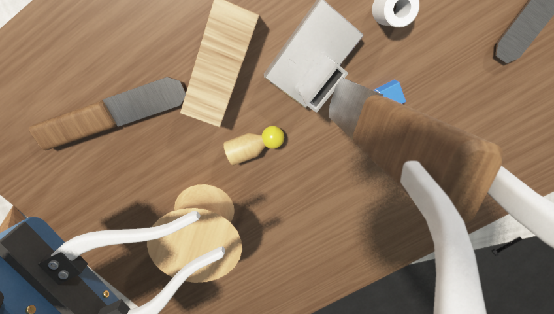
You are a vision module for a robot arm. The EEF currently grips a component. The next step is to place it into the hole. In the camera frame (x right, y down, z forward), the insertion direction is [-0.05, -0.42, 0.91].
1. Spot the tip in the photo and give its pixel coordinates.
[333, 95]
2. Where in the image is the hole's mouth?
[326, 88]
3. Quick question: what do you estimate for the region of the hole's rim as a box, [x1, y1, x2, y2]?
[310, 69, 343, 107]
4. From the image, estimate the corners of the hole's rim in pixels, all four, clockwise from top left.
[337, 69], [343, 74], [316, 107], [310, 103]
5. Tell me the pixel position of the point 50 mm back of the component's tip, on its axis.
[360, 114]
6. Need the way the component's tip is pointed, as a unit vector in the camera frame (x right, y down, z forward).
[-0.10, -0.34, 0.93]
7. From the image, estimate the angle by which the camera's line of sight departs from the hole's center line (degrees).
17 degrees
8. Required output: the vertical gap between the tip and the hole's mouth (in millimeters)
12.0 mm
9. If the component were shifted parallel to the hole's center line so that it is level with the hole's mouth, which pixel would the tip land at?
[329, 91]
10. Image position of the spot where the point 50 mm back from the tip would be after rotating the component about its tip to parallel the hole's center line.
[355, 122]
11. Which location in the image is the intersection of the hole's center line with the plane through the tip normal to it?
[330, 93]
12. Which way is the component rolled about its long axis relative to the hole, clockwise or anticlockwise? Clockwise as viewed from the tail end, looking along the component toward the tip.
Anticlockwise
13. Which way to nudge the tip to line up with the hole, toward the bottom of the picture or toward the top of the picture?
Up
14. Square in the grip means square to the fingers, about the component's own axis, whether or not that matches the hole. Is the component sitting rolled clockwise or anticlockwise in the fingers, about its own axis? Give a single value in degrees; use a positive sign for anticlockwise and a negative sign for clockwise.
-16
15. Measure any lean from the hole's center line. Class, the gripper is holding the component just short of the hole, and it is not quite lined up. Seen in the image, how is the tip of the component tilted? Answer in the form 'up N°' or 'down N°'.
down 5°
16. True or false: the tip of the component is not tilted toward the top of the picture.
True
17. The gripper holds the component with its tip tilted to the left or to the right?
The tip is tilted to the left.
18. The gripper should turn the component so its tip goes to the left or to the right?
So the tip goes to the right.
